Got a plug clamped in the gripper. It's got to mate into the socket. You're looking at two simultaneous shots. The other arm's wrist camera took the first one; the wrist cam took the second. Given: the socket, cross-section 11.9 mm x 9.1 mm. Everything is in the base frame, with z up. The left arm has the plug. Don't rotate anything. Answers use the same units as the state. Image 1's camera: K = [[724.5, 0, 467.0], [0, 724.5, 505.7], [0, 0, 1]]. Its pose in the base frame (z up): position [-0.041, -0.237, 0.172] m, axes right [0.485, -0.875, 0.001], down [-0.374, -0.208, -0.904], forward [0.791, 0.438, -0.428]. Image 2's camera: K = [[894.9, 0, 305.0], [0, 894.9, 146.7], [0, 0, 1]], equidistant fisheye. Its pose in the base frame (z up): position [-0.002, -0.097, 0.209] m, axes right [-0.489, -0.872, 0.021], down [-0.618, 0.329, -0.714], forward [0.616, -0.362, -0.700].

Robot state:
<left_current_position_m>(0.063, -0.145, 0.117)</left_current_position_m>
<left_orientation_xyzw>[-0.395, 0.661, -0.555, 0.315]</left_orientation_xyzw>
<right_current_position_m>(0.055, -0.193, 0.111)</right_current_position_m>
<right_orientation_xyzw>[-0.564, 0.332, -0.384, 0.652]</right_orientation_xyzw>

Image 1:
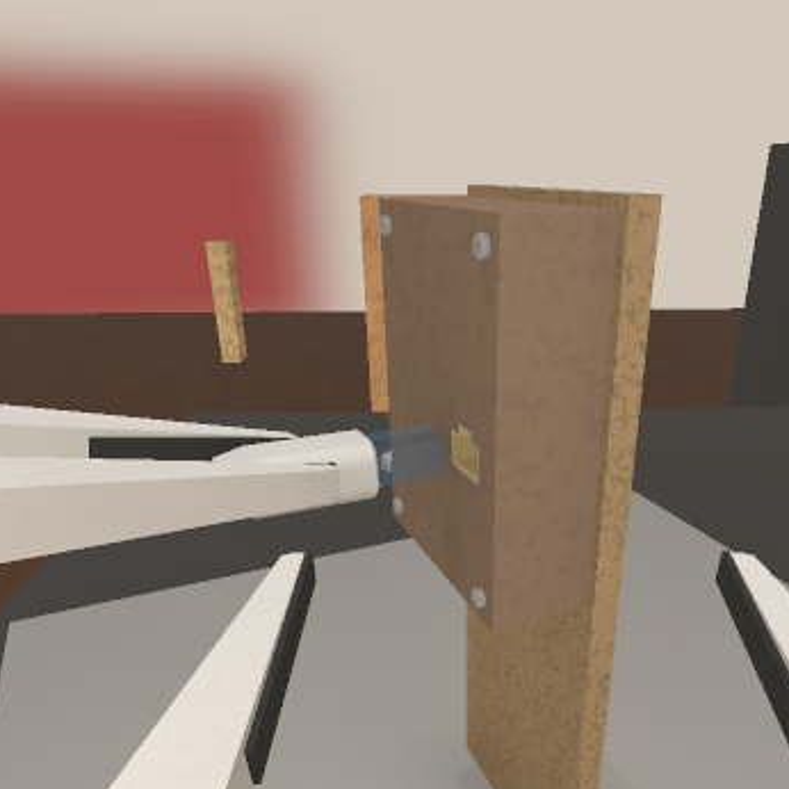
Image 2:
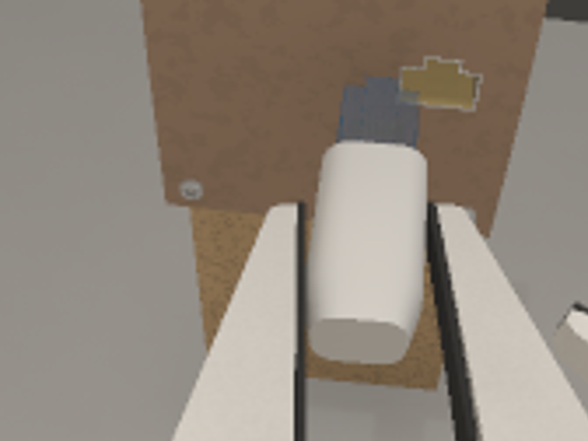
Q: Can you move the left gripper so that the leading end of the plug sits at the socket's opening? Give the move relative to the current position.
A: (-0.003, -0.009, 0.002)
